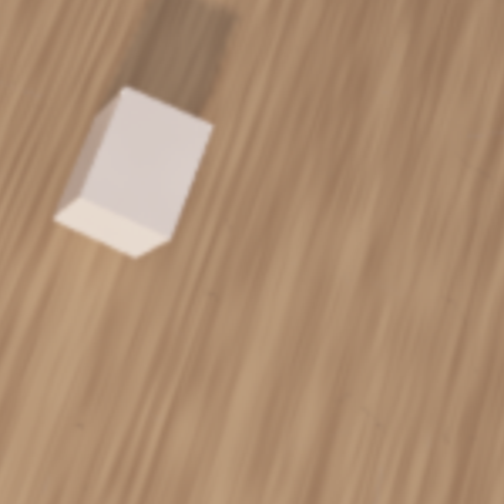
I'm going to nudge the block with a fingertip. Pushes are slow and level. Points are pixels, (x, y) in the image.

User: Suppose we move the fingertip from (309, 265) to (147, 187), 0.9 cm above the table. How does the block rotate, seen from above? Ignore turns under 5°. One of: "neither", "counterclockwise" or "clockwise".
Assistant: neither
